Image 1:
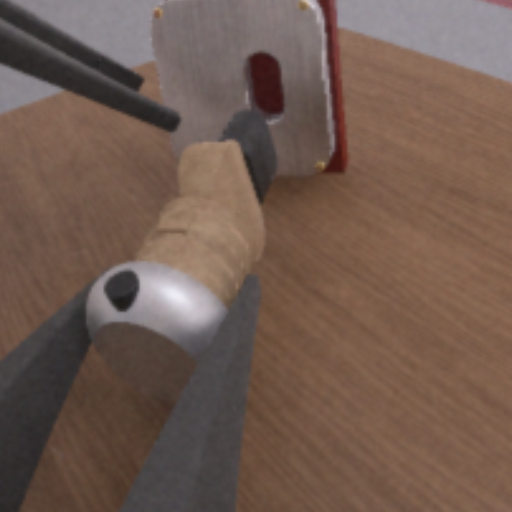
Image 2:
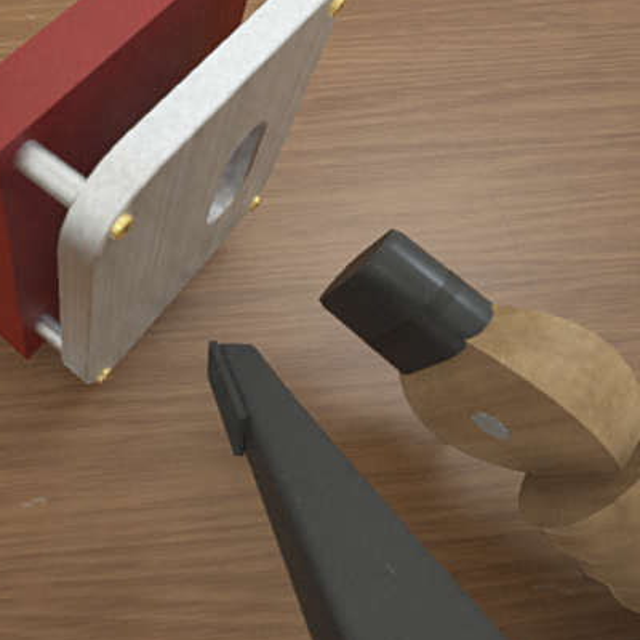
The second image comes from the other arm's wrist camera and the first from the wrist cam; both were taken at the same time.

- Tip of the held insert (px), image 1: (255, 142)
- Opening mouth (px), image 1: (264, 87)
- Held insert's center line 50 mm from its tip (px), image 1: (207, 237)
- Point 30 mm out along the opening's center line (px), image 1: (240, 121)
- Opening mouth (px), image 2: (236, 174)
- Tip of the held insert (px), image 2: (353, 266)
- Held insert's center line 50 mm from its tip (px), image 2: (583, 454)
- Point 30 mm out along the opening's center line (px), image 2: (371, 264)
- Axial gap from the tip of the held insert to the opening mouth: 27.8 mm
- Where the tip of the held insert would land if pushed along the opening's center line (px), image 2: (237, 188)
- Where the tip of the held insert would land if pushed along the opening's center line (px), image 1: (275, 109)

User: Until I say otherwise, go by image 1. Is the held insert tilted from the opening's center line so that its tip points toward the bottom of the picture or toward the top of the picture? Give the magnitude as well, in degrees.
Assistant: Up, 7°

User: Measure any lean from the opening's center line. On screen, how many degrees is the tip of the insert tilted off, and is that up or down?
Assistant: 7°, up

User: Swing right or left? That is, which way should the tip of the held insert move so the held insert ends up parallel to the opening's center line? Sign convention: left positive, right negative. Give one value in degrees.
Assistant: +2

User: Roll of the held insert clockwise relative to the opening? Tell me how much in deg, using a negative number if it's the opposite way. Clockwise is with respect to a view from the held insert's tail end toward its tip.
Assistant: -5

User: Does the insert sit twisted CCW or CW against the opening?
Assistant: It sits twisted 5° CCW.

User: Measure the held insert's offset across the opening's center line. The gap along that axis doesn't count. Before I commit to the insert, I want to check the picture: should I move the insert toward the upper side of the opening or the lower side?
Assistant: Move it toward the upper side in the picture.

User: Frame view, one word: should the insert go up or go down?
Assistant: up

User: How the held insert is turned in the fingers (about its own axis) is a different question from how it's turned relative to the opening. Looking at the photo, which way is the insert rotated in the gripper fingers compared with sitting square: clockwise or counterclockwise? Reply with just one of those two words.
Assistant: counterclockwise
